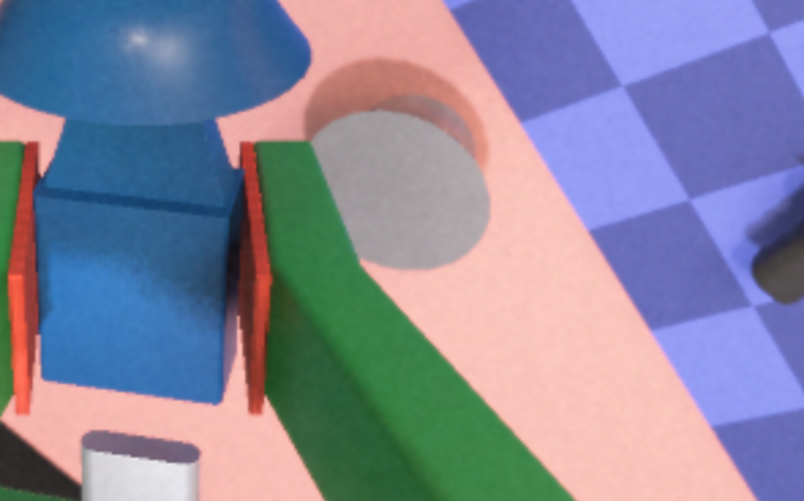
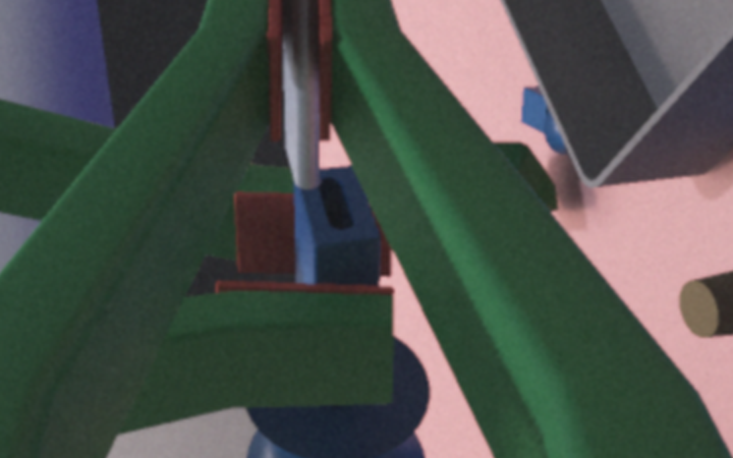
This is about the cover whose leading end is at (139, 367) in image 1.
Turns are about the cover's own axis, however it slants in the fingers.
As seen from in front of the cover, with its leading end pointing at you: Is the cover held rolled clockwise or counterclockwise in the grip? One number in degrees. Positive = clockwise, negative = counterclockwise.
-13
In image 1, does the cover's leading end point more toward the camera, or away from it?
away
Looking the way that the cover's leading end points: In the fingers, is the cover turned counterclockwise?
no
